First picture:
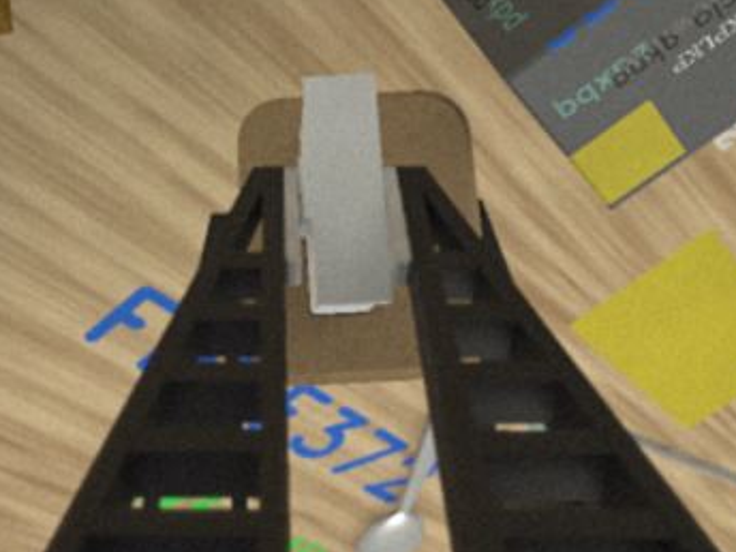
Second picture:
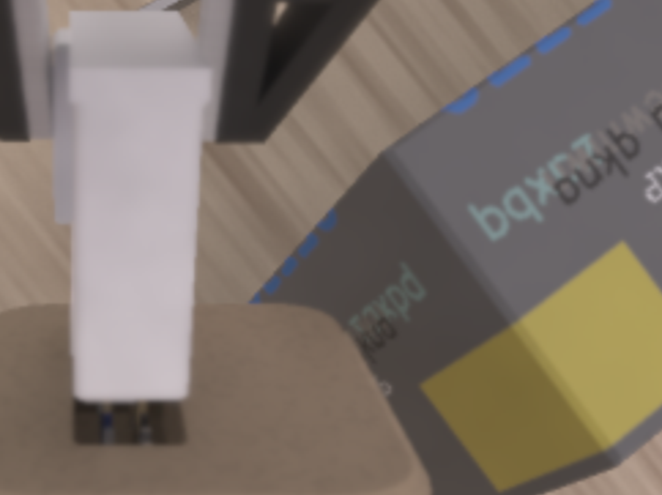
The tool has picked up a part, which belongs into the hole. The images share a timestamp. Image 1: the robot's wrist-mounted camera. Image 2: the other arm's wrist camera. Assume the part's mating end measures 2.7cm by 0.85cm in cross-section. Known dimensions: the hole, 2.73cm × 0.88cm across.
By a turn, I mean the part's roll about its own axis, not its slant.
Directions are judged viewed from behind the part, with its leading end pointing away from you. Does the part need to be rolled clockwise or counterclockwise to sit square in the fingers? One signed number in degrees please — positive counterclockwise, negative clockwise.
-3.1

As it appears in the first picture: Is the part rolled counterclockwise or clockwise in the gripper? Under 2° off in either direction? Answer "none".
counterclockwise

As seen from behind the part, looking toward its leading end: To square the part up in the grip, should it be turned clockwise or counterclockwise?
clockwise

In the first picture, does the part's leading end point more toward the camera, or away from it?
away

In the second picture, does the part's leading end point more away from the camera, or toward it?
away
